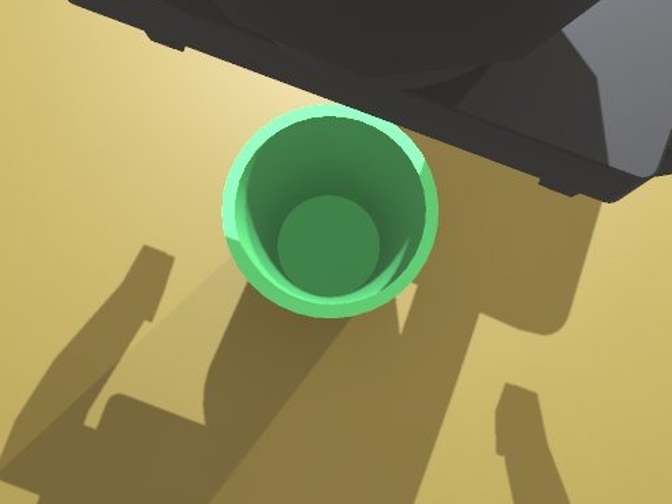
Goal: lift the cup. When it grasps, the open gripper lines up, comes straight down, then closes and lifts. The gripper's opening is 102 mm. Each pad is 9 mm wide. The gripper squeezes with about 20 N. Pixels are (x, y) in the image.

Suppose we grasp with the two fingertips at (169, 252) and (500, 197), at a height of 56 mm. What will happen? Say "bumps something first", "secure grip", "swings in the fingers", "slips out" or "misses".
secure grip
